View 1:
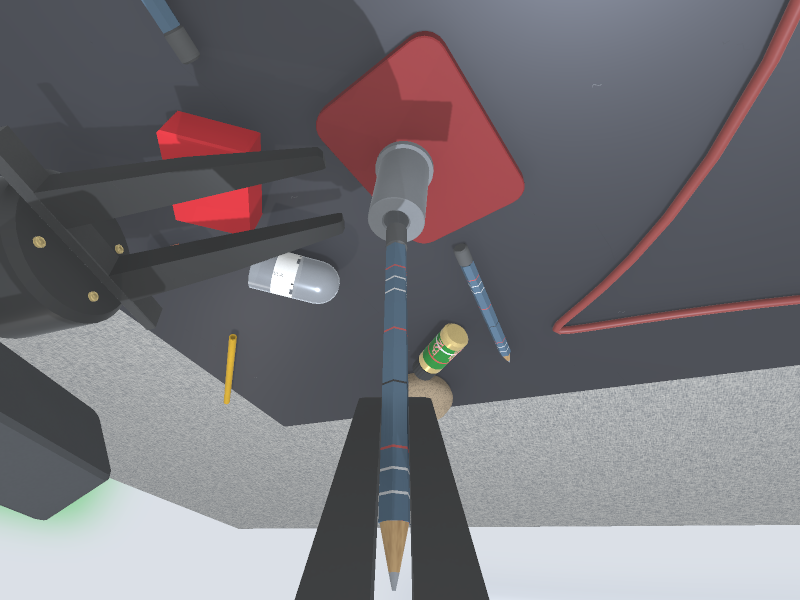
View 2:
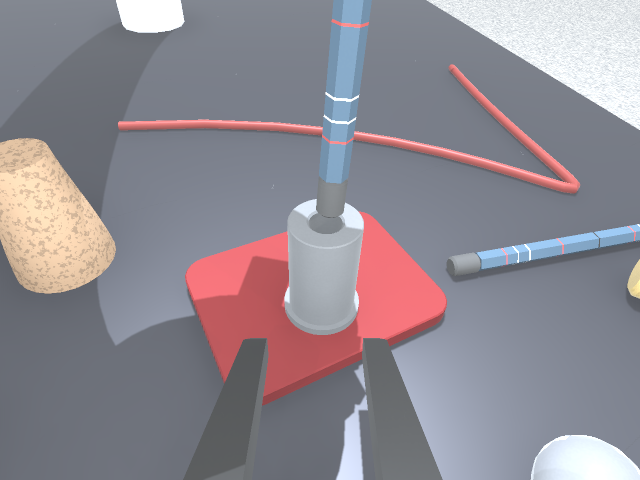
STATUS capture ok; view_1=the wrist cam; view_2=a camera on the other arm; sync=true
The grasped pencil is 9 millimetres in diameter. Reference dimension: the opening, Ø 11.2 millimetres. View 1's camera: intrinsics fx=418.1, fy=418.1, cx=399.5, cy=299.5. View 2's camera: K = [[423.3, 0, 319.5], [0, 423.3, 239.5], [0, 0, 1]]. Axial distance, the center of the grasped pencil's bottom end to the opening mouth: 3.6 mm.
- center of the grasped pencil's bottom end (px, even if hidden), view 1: (396, 229)
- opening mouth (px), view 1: (396, 221)
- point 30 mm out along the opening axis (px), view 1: (388, 270)
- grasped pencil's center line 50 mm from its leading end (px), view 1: (395, 321)
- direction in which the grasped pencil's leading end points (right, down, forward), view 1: [0.00, -0.77, 0.63]
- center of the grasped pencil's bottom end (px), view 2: (329, 211)
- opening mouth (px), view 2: (325, 221)
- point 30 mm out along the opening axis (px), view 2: (330, 139)
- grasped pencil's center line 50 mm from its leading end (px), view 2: (347, 46)
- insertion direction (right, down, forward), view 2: [-0.03, 0.73, 0.68]
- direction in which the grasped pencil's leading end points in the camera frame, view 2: [-0.08, 0.79, 0.61]
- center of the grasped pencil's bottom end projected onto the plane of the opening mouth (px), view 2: (329, 220)
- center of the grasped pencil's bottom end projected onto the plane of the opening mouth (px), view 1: (397, 223)
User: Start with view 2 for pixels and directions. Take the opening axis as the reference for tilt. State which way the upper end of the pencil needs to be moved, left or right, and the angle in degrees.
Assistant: Left, 2 degrees
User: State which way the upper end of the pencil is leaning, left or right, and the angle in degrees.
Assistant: Right, 2 degrees
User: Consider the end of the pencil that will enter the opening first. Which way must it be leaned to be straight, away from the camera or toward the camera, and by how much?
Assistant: Away from the camera, 5°
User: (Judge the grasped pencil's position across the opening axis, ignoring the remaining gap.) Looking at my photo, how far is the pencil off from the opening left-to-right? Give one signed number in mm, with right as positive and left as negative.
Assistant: +1.1 mm
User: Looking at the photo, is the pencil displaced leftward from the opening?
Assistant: No
